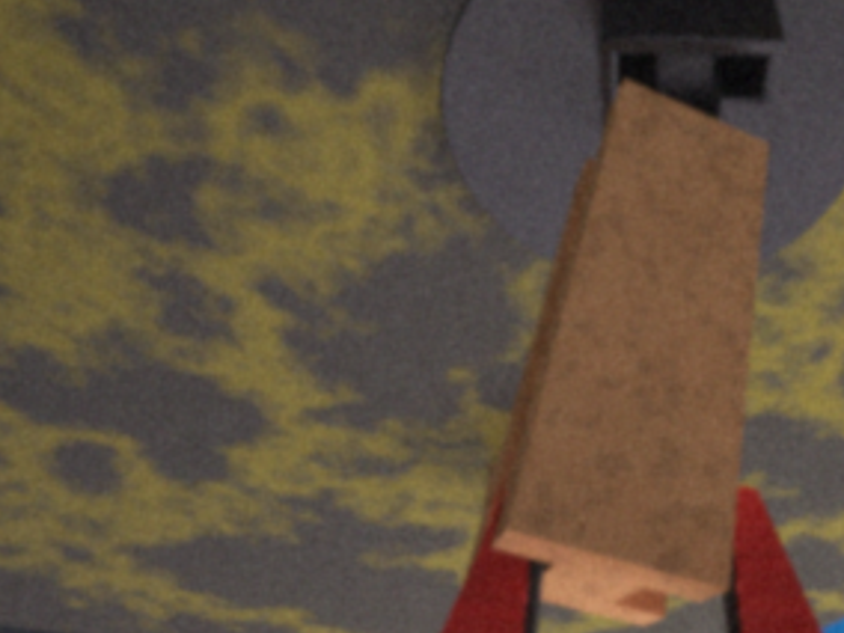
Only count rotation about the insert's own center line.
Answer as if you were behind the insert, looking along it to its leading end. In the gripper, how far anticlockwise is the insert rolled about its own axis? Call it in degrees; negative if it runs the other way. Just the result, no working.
-21
